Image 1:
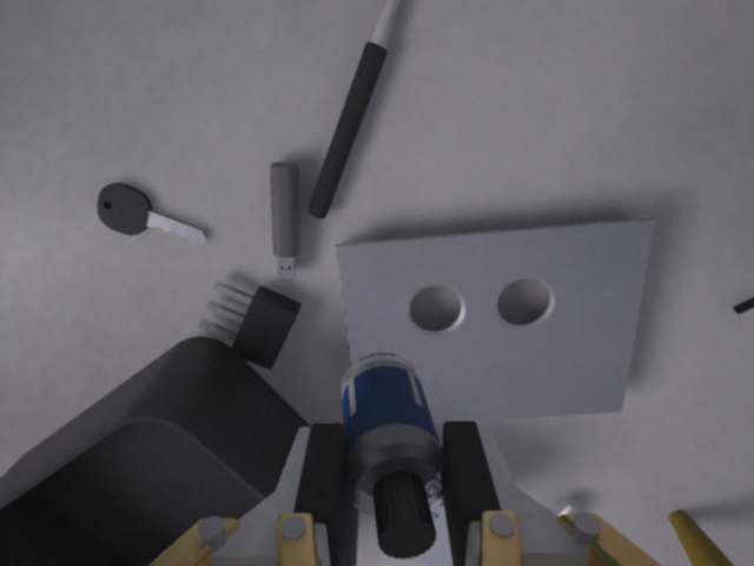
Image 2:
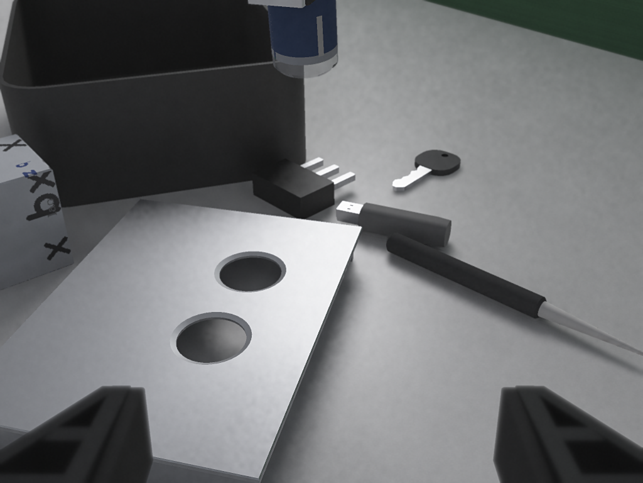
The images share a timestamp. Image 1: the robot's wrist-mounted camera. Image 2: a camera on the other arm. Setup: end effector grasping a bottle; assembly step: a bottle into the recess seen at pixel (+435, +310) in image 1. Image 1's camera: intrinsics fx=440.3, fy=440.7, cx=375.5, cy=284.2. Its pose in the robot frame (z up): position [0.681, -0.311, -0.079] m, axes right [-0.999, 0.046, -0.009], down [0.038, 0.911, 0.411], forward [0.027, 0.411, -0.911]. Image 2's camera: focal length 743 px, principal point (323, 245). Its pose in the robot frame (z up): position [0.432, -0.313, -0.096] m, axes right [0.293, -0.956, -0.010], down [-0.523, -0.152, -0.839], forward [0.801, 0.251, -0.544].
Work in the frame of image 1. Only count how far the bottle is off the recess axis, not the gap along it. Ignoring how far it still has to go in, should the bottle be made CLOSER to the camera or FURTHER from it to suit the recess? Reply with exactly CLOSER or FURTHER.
FURTHER
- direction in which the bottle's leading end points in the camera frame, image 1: [-0.10, -0.41, 0.91]
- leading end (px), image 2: (306, 66)

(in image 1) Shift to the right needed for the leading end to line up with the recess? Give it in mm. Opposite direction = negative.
24.3
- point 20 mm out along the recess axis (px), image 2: (247, 228)
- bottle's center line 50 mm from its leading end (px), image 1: (405, 530)
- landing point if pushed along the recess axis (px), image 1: (379, 280)

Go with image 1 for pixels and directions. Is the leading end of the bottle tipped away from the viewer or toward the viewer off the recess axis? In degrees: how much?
toward, 1 degree
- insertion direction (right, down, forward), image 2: [0.01, 0.84, 0.54]
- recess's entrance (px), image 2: (250, 270)
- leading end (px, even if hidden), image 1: (379, 381)

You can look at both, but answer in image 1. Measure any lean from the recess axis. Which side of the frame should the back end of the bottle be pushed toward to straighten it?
Left

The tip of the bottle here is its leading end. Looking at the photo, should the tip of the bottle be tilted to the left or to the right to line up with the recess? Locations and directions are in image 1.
To the right.
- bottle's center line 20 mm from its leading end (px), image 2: (302, 13)
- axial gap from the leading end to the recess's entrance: 77.8 mm
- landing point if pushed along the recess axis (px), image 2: (310, 243)
